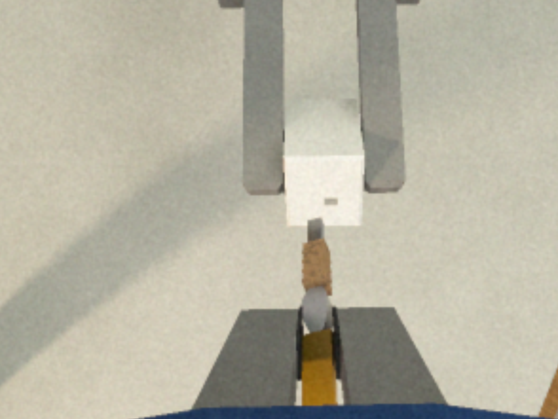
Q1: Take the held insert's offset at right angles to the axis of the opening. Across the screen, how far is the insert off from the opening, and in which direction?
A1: 5.0 mm to the left
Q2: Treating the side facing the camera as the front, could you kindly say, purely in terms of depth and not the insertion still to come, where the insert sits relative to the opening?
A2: In front of it
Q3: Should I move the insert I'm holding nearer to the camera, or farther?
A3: I should move it farther.
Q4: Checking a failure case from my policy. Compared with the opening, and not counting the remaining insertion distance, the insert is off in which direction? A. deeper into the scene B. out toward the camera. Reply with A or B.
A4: B
